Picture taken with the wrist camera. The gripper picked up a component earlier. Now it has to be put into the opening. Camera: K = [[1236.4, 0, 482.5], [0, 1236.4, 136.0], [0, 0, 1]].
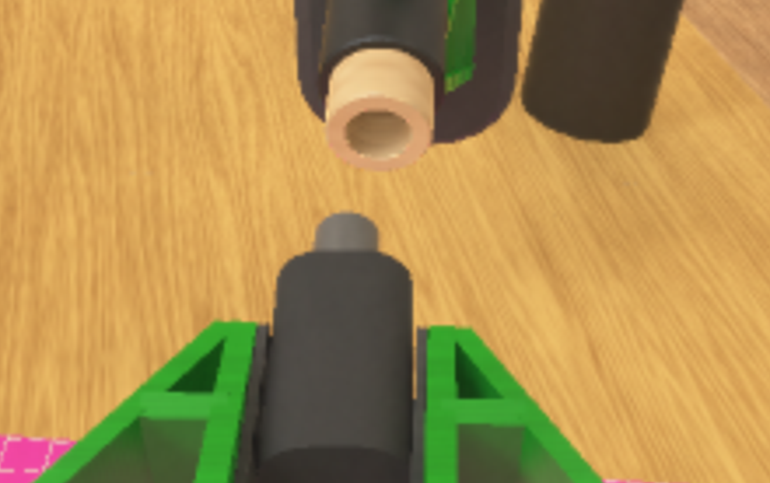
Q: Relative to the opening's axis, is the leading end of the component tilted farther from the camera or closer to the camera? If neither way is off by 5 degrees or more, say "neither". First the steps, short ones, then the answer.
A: If it were straight, the component would be seen about 48° from end-on
It's seen about 46° from end-on
Its rear end leans 48 - 46 = 2° closer to the camera, so its leading end points farther from the camera
So: neither

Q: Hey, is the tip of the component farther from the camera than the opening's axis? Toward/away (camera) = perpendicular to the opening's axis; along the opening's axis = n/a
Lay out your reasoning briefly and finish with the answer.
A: Leading end at (347, 233), opening at (378, 134)
Gap along the axis ≈ 14.7 mm
Pushed straight in, it lands at (355, 140)
Its miss has a component of 7.6 px farther from the camera
Scale that way ≈ 6.27 px/mm
Offset = 7.6 / 6.27 = 1.2 mm
So: yes
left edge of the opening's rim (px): (345, 132)
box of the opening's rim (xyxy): [345, 110, 411, 158]
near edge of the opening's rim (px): (380, 110)
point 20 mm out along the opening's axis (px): (369, 264)
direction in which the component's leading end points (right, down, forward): [-0.04, -0.67, 0.75]
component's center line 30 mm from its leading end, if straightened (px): (325, 479)
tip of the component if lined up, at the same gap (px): (372, 227)
